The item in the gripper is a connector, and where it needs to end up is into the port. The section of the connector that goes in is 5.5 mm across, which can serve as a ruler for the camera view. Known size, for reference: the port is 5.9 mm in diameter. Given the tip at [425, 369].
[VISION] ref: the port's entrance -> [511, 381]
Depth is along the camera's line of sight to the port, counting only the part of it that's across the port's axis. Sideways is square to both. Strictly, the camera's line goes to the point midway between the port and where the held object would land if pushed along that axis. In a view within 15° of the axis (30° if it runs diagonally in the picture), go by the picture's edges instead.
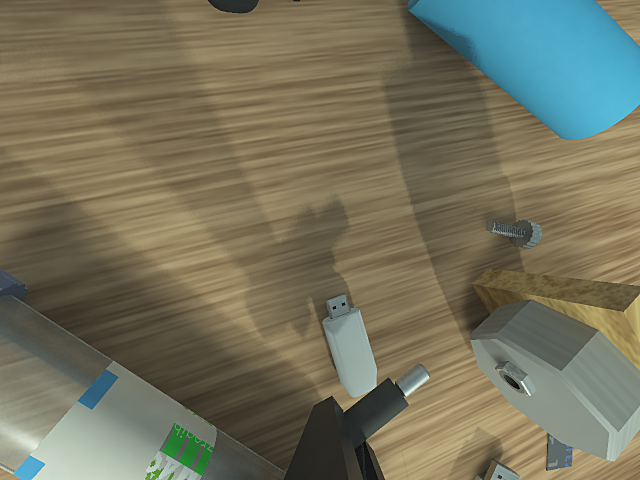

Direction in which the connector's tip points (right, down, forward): [0.81, -0.58, 0.10]
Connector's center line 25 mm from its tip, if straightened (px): [366, 424]
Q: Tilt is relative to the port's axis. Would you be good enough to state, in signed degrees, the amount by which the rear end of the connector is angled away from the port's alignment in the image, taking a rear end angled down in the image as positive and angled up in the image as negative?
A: -5°
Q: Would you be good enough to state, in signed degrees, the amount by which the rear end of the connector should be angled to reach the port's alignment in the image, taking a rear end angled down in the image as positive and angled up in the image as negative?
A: +5°
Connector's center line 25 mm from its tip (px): [363, 419]
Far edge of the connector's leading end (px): [425, 370]
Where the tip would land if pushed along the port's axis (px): [472, 324]
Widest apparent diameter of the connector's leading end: 13 px
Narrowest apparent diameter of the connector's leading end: 1 px
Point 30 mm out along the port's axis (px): [450, 445]
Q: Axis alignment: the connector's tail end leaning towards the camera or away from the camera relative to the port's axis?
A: Away
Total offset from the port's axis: 24.7 mm
